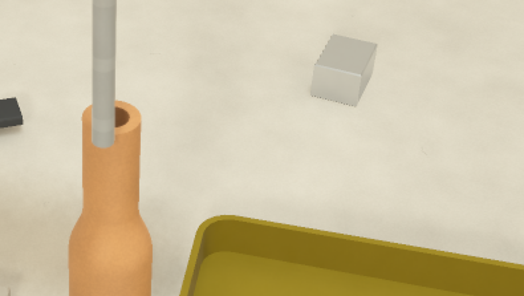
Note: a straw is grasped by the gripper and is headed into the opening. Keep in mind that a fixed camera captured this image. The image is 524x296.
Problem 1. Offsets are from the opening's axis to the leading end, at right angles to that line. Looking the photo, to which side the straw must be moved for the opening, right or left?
Right
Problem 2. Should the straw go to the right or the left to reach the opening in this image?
The right
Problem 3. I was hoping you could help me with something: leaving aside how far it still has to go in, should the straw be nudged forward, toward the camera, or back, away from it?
back
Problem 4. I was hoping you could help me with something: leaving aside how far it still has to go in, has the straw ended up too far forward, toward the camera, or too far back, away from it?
forward
